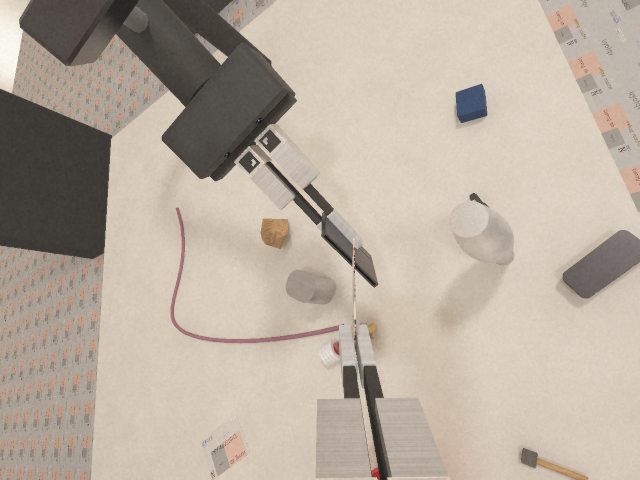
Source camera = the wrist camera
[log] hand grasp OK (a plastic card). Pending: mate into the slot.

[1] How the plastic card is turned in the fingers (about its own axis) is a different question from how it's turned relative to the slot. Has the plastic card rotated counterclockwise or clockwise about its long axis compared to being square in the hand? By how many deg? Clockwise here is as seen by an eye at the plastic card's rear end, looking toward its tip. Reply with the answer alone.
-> 0°
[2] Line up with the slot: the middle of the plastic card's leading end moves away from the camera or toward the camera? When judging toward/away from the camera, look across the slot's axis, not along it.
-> toward
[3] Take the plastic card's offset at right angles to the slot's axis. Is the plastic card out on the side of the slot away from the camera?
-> Yes
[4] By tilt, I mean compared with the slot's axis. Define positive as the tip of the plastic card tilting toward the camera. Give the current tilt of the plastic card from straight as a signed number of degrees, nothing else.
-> 3
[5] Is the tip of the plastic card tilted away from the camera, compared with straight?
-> No
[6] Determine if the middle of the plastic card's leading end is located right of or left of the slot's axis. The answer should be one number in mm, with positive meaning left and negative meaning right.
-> -0.8
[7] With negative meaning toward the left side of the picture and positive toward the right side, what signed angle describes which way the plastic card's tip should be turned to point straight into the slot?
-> -4°
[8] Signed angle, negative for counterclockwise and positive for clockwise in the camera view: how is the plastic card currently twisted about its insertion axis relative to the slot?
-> 42°
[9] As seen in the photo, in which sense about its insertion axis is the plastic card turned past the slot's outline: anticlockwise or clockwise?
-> clockwise
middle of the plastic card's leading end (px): [353, 270]
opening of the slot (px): [350, 261]
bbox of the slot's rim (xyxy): [324, 235, 375, 285]
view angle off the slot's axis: 28°
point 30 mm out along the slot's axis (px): [353, 282]
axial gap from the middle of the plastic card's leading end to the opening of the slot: 1.6 mm
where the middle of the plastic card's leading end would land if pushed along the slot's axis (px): [352, 269]
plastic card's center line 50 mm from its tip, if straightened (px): [358, 311]
